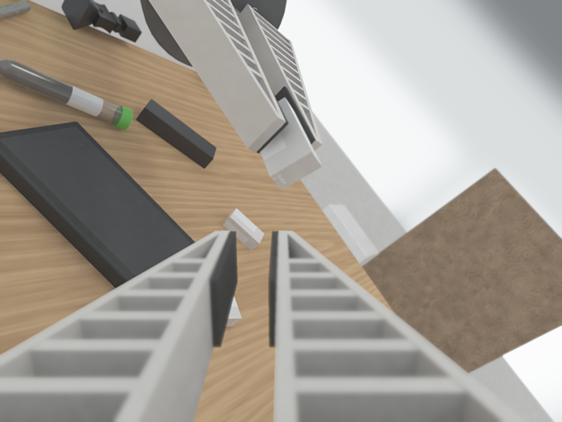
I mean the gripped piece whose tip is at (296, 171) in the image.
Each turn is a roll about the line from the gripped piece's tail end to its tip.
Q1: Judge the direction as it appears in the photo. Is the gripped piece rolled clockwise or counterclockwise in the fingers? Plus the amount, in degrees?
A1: clockwise, 17.7 degrees
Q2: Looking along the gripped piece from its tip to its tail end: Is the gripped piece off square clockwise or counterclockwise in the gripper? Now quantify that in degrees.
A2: clockwise, 17.7 degrees
